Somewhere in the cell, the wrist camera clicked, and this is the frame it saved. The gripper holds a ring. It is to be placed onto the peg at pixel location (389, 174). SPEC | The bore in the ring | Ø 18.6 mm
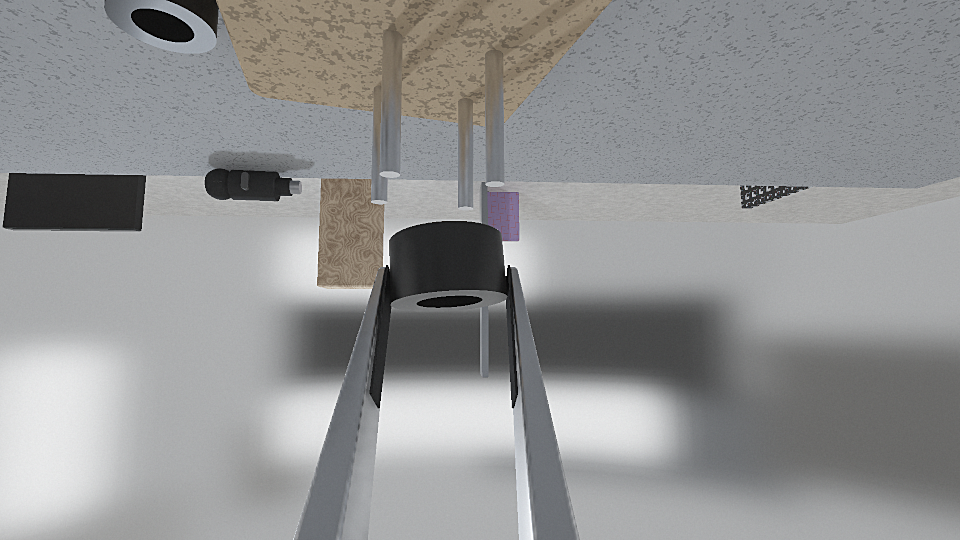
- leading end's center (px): (445, 240)
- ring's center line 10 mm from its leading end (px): (447, 273)
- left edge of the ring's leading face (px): (388, 241)
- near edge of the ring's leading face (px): (449, 220)
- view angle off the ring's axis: 72.1°
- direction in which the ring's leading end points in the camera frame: [-0.07, -0.97, 0.25]
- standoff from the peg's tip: 29.5 mm
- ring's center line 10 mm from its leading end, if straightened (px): (445, 274)
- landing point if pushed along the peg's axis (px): (446, 143)

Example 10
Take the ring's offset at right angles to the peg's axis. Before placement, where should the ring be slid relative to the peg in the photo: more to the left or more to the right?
It should be slid more to the left.

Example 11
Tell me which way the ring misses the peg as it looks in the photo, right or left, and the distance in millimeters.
Right, 18.3 millimeters

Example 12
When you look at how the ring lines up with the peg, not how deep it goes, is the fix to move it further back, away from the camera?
Yes

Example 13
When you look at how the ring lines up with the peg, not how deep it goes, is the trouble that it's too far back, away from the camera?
No

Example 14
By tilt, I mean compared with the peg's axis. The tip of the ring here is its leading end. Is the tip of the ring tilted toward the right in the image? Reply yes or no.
no

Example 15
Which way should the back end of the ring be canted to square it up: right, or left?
It should be canted left.

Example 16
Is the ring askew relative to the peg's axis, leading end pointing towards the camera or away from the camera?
away

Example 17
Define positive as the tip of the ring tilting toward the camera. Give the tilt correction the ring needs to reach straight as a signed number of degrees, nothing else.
8.2
